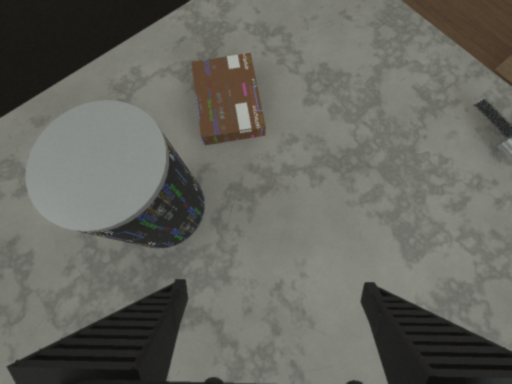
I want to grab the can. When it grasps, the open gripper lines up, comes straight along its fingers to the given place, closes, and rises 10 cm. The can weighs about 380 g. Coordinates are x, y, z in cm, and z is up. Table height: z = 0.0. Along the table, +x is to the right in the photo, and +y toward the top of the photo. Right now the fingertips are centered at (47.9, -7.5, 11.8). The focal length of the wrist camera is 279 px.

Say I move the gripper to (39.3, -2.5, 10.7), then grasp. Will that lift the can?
No.

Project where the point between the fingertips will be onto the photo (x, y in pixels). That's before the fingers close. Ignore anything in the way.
(107, 187)

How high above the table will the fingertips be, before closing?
10.7 cm

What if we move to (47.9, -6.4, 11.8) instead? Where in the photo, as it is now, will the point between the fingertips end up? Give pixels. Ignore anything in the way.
(273, 263)

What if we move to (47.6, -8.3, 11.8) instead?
(268, 309)
